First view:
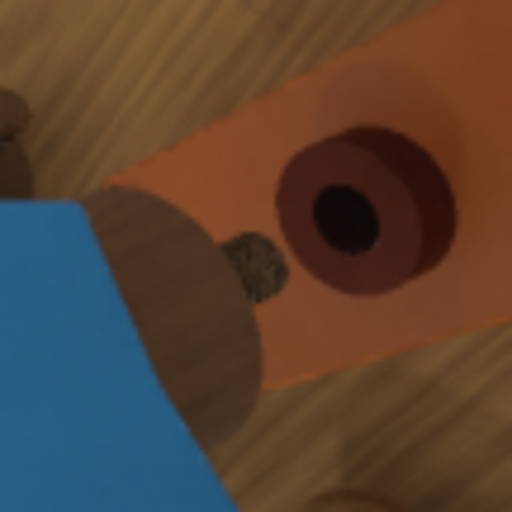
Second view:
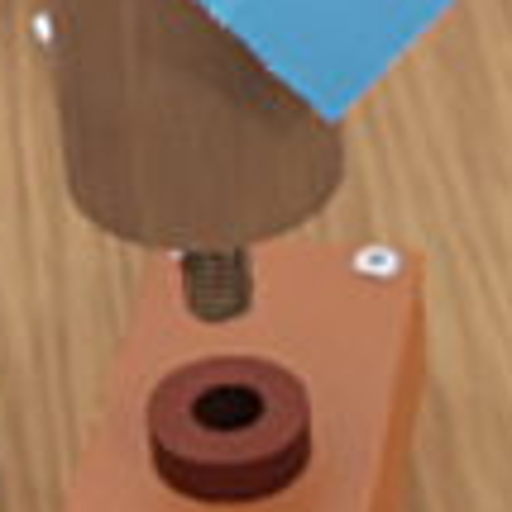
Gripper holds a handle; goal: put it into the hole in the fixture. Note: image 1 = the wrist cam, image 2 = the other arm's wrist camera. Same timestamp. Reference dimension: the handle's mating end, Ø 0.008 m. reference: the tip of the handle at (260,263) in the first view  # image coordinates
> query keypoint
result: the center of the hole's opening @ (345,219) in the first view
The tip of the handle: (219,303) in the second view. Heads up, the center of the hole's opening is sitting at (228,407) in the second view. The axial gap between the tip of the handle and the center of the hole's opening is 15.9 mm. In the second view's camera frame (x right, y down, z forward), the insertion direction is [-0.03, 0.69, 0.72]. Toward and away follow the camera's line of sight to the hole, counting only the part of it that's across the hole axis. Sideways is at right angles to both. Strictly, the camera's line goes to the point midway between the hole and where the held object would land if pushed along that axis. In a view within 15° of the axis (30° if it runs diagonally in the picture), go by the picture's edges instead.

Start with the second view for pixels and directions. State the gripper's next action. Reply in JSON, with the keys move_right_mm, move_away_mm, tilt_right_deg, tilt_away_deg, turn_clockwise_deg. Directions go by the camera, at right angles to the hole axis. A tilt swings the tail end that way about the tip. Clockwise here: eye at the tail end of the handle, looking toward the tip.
{"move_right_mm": -0.3, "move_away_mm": 0.0, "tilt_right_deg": 0, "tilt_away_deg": 0, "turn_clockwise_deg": 0}
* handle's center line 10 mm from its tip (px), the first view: (201,291)
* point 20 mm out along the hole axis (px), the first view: (234,272)
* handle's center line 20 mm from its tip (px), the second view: (204,159)
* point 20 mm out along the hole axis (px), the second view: (214,275)
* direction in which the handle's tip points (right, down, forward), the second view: [-0.03, 0.69, 0.72]
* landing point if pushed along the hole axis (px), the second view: (230,407)
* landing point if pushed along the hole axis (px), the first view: (347,221)
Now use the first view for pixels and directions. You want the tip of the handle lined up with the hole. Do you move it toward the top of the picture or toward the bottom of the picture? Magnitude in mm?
0 mm
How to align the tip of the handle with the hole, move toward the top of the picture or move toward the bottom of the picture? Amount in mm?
0 mm
